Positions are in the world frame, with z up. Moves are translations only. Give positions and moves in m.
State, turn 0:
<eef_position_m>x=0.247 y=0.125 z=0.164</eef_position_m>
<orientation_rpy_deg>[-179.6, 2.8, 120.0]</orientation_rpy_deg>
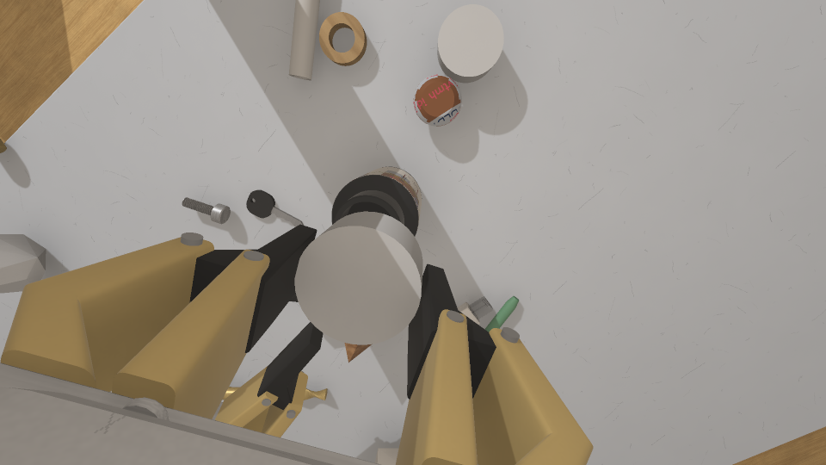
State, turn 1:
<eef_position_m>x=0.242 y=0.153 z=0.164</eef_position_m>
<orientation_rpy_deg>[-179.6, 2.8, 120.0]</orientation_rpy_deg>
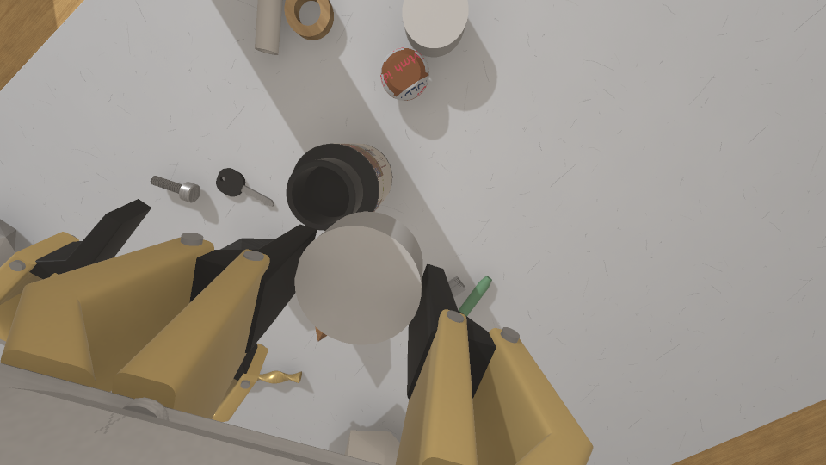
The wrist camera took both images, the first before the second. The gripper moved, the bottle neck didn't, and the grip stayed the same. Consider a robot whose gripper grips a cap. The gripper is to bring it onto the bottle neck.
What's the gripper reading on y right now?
0.153
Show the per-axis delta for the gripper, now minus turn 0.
x=-0.005 y=0.028 z=0.000
